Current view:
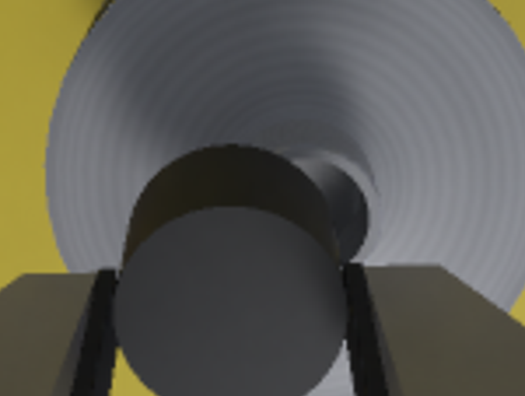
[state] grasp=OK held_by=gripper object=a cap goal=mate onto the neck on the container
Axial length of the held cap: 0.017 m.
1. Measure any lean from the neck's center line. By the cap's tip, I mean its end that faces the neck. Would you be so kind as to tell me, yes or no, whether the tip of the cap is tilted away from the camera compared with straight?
No
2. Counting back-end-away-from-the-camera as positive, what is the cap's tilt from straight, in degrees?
3 degrees
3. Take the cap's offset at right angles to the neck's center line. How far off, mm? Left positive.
9 mm
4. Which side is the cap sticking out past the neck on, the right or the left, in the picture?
left
